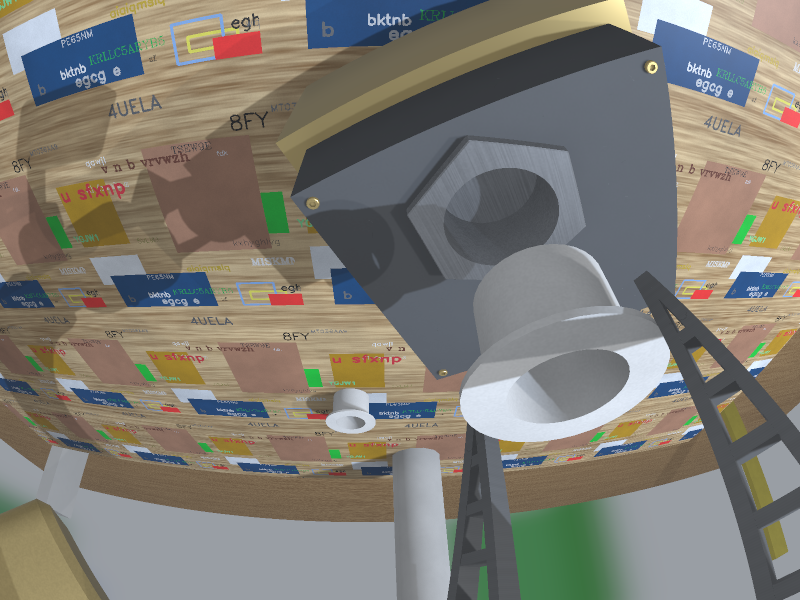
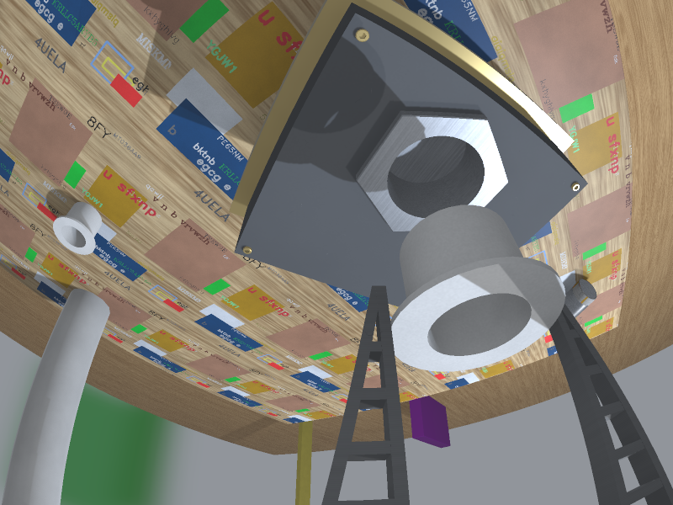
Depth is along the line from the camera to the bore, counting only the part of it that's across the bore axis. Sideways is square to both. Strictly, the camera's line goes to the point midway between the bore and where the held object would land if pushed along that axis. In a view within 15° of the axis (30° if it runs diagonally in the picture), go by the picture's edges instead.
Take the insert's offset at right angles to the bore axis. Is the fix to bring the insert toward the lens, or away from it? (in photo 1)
Toward the lens, 3.8 mm.
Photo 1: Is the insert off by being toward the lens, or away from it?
Away from the lens, 3.8 mm.
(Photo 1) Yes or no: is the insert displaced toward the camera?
No
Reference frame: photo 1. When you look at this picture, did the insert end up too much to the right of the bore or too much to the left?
right
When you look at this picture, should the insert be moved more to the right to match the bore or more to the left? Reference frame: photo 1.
left
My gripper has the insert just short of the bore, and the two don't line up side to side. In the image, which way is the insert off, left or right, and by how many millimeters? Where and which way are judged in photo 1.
Right, 2.2 mm
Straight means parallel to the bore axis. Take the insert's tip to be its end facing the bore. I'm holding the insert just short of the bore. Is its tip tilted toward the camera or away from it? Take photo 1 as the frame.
Away from the camera.
